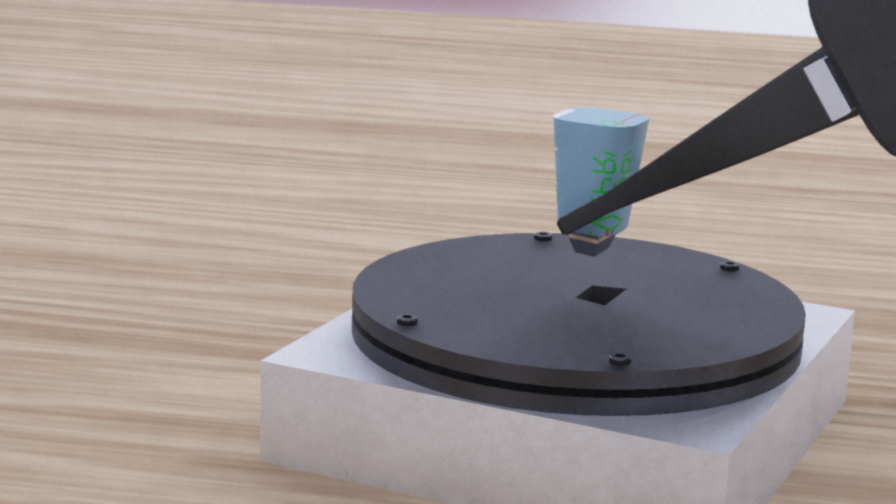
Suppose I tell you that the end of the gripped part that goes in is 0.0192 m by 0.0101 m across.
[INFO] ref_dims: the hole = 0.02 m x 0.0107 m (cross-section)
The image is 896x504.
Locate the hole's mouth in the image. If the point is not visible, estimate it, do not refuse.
(599, 294)
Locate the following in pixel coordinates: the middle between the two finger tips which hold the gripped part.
(580, 216)
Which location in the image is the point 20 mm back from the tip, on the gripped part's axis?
(596, 187)
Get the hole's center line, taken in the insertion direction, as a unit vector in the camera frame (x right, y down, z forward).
[-0.04, 0.96, 0.28]
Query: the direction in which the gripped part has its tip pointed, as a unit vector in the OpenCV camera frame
[-0.06, 0.97, 0.25]
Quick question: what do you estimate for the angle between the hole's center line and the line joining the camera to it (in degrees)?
73
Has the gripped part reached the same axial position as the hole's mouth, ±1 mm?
No
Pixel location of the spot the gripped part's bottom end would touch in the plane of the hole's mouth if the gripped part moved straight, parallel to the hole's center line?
(588, 285)
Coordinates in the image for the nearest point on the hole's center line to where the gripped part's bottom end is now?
(602, 258)
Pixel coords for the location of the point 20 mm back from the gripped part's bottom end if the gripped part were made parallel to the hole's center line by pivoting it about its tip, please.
(594, 187)
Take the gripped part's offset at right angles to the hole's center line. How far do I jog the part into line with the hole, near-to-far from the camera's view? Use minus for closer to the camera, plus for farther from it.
-7.9 mm
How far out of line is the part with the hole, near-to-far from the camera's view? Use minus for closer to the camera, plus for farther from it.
+7.9 mm
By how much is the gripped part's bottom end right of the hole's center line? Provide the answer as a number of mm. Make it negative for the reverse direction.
-3.5
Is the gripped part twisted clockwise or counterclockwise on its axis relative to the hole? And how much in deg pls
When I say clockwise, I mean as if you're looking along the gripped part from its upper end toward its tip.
1° counterclockwise
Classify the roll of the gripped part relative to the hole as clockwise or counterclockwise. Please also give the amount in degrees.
1° counterclockwise
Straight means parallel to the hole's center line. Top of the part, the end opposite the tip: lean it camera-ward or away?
Camera-ward
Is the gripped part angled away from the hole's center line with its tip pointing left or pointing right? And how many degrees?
1° left
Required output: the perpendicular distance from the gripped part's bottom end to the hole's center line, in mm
8.7
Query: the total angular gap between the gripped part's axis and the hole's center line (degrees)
2
